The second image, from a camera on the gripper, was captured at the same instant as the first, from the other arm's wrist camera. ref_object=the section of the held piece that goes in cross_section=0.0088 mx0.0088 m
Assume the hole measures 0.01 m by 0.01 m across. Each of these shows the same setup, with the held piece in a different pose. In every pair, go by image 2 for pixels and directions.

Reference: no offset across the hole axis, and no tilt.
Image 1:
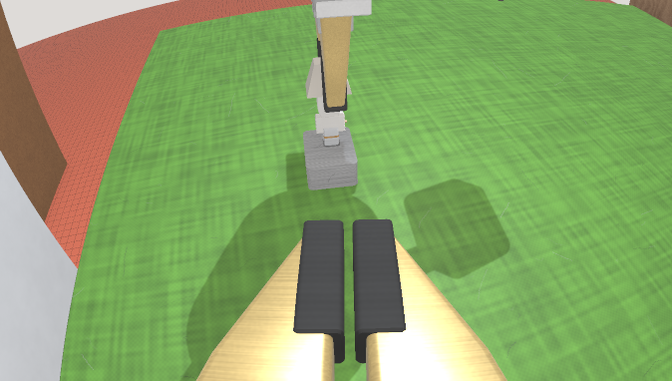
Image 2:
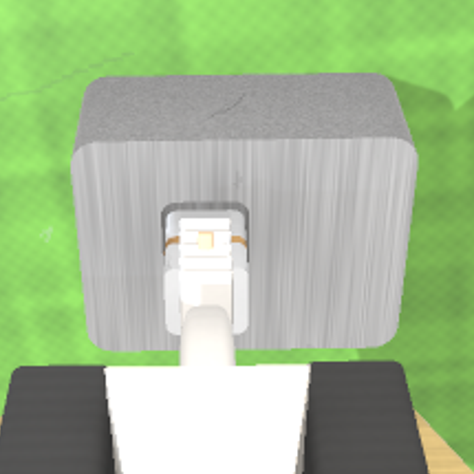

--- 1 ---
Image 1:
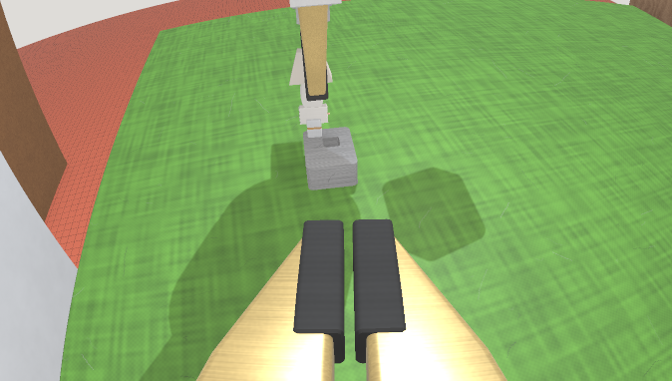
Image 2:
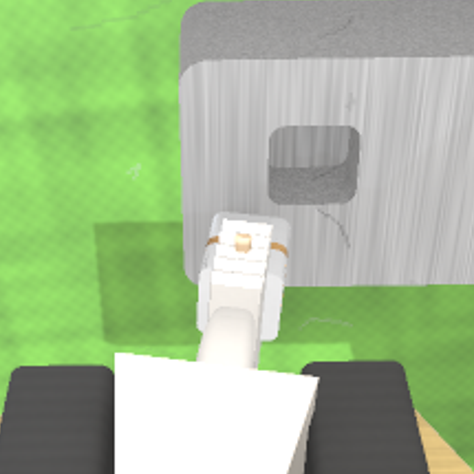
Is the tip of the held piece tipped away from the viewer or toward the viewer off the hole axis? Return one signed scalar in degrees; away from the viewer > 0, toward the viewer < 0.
2
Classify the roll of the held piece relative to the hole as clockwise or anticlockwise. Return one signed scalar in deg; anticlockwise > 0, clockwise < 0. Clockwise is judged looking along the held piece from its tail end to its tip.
-3
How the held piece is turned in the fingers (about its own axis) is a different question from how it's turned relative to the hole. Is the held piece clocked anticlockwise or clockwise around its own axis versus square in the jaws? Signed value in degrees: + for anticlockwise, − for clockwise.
-3
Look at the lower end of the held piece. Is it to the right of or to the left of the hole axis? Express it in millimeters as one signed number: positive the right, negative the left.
-8.2
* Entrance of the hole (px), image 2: (313, 166)
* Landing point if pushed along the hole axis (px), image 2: (249, 236)

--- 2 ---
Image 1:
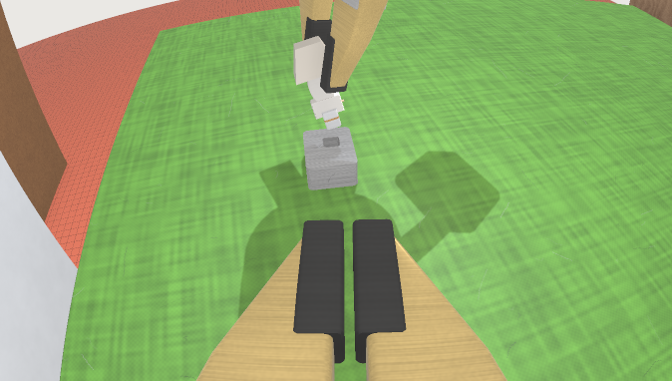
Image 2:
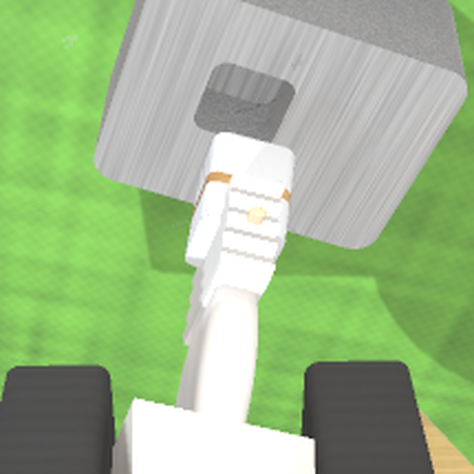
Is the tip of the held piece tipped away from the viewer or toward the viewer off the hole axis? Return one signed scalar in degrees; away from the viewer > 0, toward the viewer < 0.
-11
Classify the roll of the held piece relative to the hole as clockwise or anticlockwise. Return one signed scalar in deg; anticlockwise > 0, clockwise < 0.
4
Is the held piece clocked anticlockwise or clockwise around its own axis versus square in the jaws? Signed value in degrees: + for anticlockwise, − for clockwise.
-14
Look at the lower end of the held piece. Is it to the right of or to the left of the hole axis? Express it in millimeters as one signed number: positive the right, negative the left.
0.7
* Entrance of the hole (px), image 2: (243, 105)
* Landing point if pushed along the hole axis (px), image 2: (250, 94)
